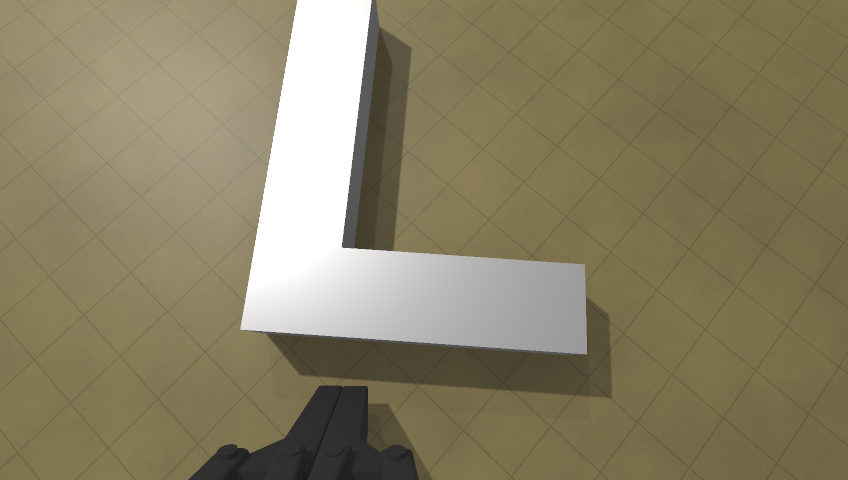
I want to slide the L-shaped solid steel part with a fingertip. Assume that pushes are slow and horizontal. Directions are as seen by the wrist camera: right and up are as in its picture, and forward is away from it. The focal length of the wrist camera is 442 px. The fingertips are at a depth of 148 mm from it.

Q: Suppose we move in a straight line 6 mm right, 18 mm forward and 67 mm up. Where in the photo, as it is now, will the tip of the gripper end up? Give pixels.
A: (367, 213)

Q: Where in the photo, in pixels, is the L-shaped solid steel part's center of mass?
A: (369, 204)

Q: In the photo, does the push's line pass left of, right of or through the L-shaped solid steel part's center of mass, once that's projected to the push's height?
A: Through it

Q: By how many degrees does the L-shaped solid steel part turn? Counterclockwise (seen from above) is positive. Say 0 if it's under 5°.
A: 0
